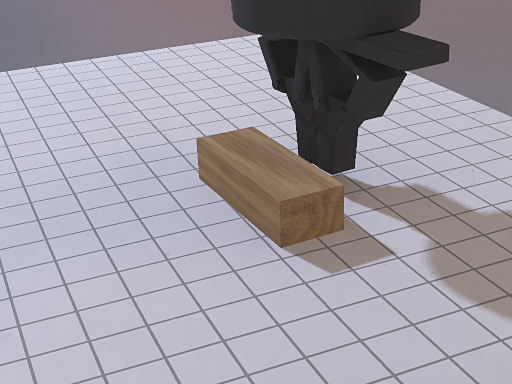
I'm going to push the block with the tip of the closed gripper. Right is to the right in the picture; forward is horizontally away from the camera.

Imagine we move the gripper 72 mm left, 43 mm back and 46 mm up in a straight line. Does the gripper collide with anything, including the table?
Yes.
